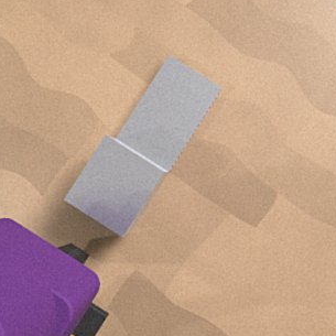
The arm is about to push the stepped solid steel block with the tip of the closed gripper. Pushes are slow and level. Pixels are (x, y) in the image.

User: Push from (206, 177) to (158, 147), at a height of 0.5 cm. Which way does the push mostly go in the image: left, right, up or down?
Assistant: left

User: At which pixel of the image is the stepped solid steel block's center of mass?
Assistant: (132, 167)

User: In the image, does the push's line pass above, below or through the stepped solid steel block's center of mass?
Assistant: Above it

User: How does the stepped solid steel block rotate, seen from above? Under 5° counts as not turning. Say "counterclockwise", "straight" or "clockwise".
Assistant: counterclockwise
